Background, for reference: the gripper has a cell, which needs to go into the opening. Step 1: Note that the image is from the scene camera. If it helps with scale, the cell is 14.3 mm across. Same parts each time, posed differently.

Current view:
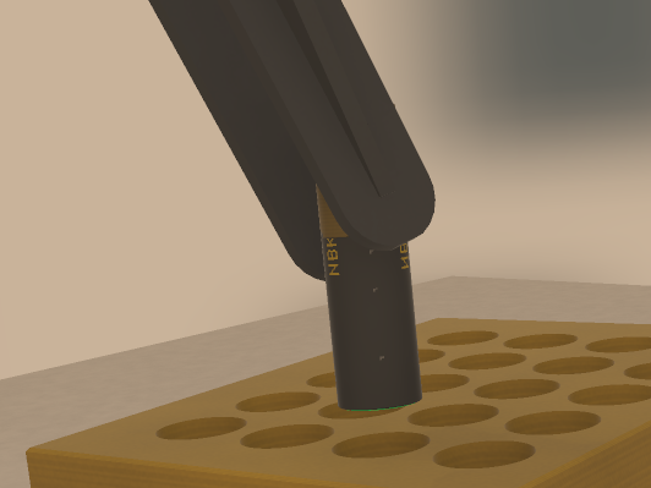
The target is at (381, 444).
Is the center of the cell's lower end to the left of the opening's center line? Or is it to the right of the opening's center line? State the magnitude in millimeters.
Right, 0.6 mm
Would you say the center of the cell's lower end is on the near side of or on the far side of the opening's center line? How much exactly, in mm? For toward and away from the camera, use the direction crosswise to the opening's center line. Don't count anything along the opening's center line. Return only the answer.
Near side, 0.4 mm
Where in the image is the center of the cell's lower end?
(380, 403)
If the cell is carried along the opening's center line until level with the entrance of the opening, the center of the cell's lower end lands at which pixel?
(384, 444)

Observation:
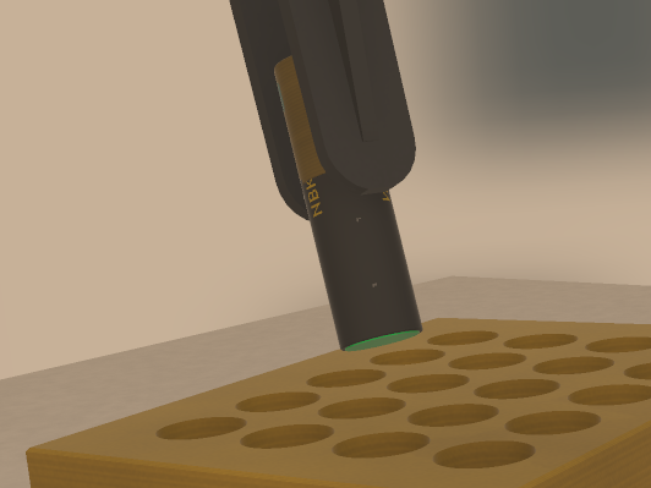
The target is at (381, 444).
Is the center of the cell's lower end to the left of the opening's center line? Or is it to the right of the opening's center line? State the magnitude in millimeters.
Right, 1.9 mm
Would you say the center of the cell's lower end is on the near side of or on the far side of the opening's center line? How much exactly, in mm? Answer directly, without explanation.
Far side, 0.7 mm
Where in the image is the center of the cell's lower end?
(382, 341)
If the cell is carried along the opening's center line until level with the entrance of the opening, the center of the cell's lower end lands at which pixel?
(392, 442)

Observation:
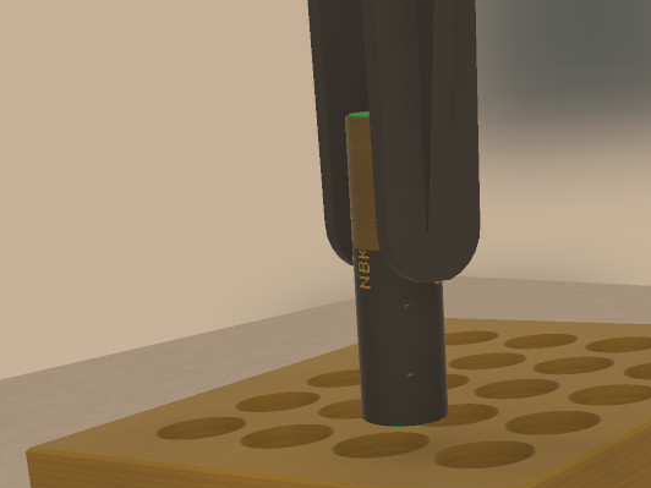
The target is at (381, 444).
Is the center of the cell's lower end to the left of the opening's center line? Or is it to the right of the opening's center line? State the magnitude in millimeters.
Right, 4.5 mm
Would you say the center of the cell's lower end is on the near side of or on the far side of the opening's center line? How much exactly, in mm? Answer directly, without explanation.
Near side, 5.7 mm
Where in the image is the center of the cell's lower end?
(405, 416)
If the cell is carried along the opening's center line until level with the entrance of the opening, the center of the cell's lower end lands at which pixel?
(408, 450)

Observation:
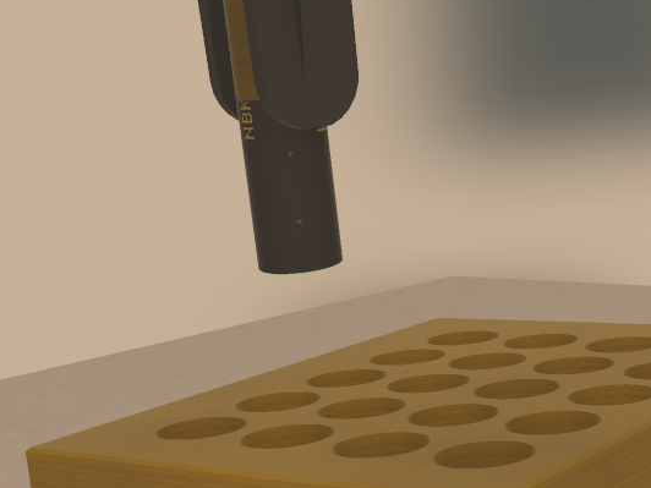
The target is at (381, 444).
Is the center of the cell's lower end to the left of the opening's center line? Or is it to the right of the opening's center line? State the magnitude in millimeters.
Left, 10.3 mm
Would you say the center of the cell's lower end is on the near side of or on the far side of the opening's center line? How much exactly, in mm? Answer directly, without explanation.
Far side, 6.3 mm
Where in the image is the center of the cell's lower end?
(301, 265)
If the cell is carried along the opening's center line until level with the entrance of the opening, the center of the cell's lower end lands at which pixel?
(320, 442)

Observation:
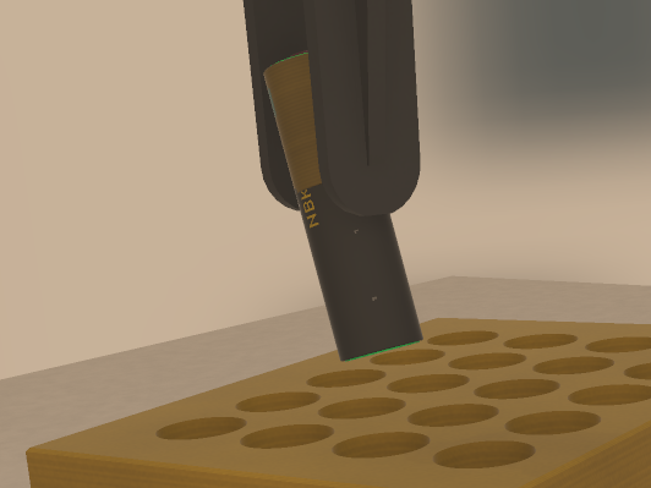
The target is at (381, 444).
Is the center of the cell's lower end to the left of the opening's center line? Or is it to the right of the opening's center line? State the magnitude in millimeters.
Right, 1.8 mm
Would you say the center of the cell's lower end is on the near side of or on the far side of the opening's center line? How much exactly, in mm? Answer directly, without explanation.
Near side, 2.7 mm
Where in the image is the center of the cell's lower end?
(382, 352)
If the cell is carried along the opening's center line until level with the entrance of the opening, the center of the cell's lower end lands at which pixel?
(392, 447)

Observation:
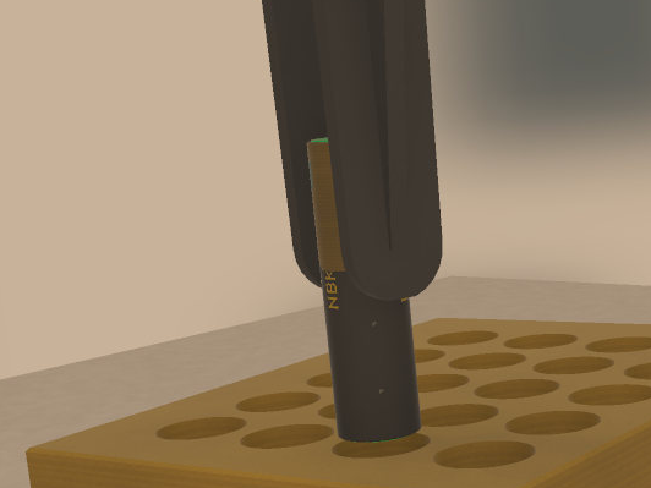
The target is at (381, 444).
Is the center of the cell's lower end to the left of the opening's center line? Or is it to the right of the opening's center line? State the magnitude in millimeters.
0.0 mm
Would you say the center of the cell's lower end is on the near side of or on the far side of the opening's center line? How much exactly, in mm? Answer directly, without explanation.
0.0 mm
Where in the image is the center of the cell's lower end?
(379, 432)
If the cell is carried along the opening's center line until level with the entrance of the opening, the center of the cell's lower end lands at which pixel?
(381, 444)

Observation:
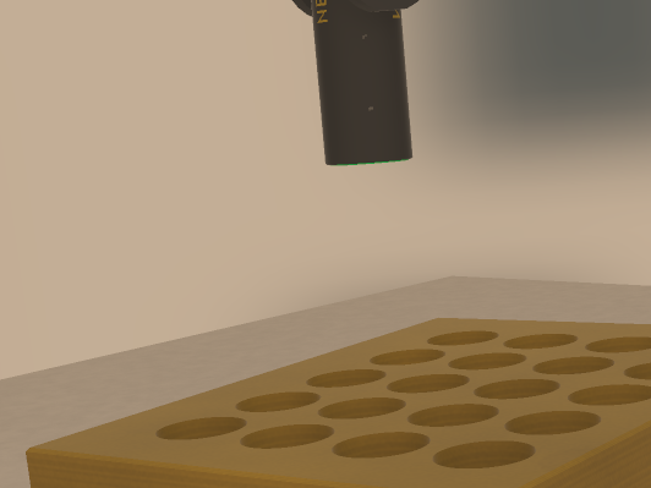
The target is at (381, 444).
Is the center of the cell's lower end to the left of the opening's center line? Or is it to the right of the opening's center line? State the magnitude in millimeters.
Right, 2.7 mm
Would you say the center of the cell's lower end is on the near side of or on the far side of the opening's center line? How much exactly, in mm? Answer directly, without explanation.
Near side, 1.2 mm
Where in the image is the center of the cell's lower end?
(369, 162)
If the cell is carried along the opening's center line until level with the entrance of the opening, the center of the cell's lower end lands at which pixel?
(397, 444)

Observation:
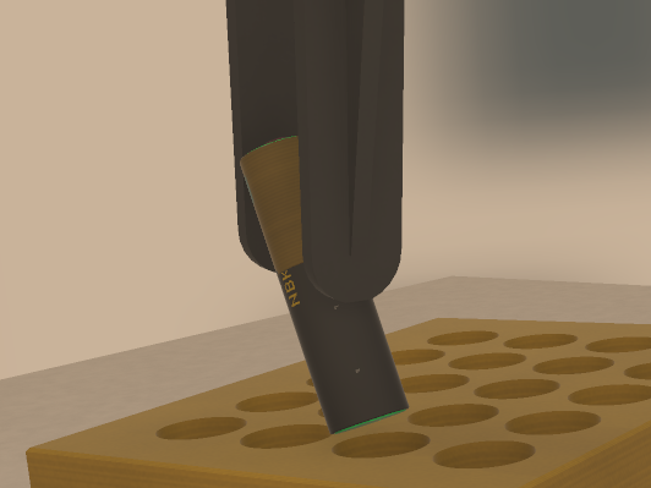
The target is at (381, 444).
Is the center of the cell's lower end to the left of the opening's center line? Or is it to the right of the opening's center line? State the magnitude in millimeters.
Left, 1.4 mm
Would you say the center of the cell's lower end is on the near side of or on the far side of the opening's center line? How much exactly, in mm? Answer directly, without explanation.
Far side, 2.6 mm
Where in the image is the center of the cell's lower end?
(370, 422)
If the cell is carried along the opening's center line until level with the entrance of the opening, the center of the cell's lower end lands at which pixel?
(372, 441)
